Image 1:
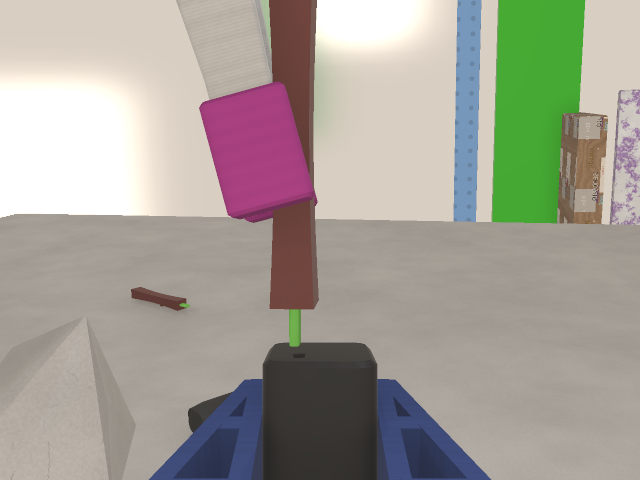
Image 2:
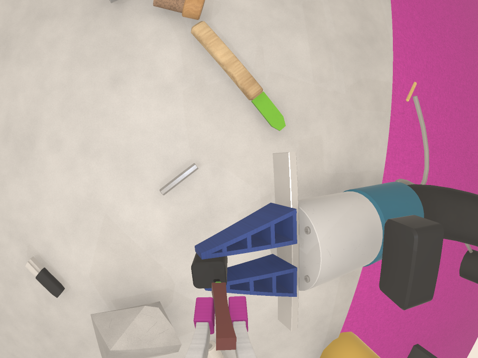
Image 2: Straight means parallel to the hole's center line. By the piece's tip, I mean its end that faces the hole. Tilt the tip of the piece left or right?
Right
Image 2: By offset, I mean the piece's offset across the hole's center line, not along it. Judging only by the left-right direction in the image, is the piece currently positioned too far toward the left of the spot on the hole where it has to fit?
No
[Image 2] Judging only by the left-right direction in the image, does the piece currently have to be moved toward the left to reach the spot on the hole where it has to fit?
Yes
